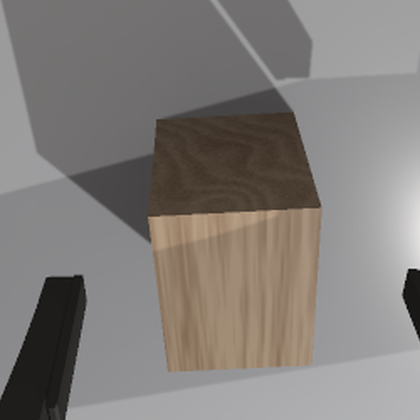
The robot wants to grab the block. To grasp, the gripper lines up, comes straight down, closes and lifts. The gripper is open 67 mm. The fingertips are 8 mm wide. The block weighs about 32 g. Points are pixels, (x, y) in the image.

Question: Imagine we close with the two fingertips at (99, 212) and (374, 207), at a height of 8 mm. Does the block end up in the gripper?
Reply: Yes.
